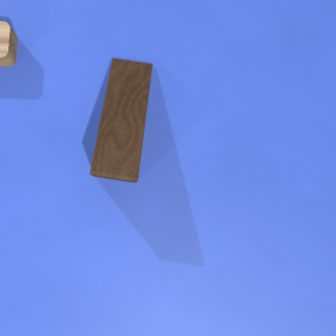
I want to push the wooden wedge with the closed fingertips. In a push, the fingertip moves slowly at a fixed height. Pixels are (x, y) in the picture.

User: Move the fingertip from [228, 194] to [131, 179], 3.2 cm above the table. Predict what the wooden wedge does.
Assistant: It slides, and turns clockwise by about 10° (seen from above).
